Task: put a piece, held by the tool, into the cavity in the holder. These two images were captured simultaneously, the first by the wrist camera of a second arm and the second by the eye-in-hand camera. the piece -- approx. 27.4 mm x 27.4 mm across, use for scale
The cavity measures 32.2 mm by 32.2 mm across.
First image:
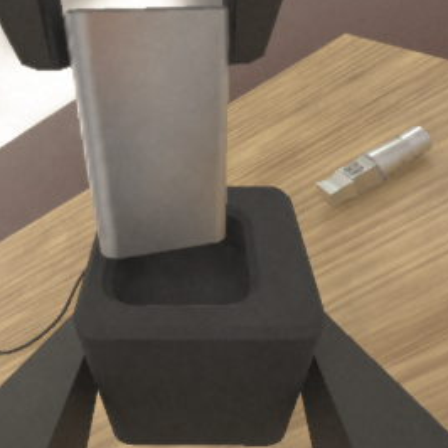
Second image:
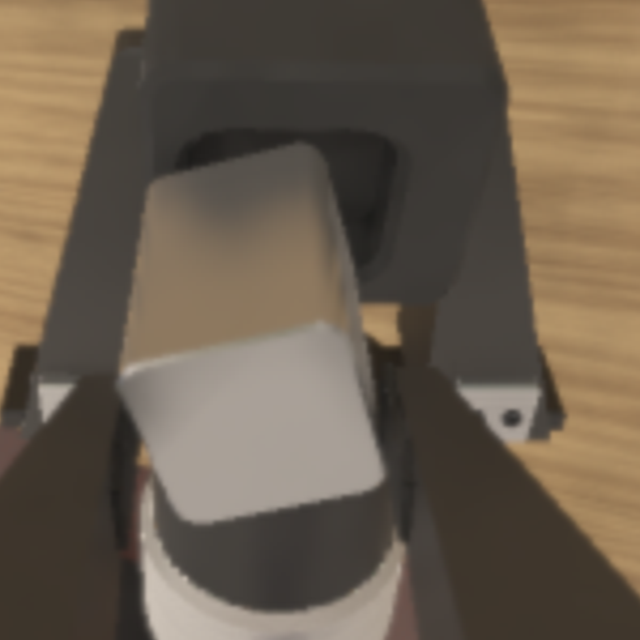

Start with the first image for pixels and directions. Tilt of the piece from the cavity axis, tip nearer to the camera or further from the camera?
Nearer

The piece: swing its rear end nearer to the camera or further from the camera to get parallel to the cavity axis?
Nearer

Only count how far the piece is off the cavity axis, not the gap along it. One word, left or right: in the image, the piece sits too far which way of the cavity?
left

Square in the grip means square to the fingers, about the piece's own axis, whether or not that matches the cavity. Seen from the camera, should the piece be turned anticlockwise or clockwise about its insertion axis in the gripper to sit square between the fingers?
Clockwise

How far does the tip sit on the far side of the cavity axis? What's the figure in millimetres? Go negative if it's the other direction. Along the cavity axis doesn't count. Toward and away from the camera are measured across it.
+2.2

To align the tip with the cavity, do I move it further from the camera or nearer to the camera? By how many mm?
Nearer, 2.2 mm

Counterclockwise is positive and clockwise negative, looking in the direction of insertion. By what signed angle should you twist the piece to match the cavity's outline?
-17°

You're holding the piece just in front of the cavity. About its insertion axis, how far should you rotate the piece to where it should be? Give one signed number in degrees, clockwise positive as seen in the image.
+17°
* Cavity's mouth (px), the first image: x=181, y=248
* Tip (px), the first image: x=155, y=225
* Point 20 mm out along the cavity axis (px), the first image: x=178, y=179
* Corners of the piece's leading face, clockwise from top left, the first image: x=95, y=212, x=192, y=199, x=227, y=241, x=105, y=261
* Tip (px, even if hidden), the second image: x=253, y=234
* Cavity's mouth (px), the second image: x=289, y=214
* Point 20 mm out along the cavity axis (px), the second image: x=295, y=311
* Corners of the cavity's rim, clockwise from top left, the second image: x=187, y=136, x=403, y=140, x=376, y=280, x=190, y=278
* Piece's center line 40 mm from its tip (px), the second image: x=256, y=410
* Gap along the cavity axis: 6.0 mm
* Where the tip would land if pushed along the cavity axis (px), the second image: x=252, y=206
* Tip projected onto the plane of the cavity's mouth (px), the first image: x=157, y=244

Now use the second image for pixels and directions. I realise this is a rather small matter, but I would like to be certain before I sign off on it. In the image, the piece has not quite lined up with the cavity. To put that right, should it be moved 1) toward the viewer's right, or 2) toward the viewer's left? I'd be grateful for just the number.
1

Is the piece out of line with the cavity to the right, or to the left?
left
